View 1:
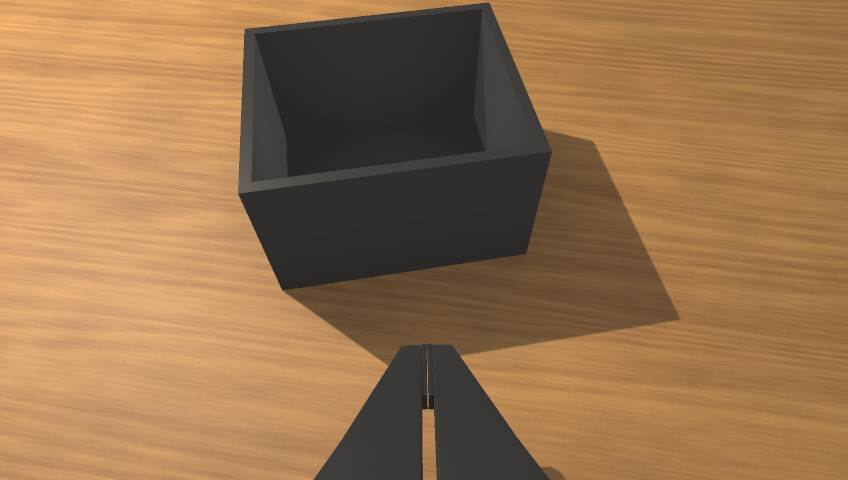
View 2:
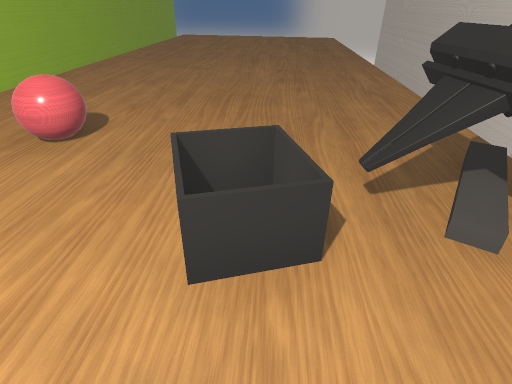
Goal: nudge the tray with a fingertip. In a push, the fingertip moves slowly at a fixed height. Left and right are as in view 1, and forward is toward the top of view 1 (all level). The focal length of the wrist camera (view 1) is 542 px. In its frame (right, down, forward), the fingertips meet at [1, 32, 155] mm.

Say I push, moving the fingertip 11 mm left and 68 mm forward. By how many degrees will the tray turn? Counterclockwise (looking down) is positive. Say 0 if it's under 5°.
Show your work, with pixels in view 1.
The push goes from [426, 350] to [394, 172].
In view 1, it goes mostly up.
The center of mass is at [388, 153]. Projected to the push's height, it's at [386, 125].
The push's line passes through the center of mass.
Pushing up, through the center of mass, slides it with almost no turn.
Answer: 0

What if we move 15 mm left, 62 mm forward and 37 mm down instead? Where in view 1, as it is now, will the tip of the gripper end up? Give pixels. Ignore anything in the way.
[390, 246]

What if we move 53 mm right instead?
[610, 349]

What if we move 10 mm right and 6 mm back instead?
[464, 371]

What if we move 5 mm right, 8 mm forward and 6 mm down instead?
[443, 335]
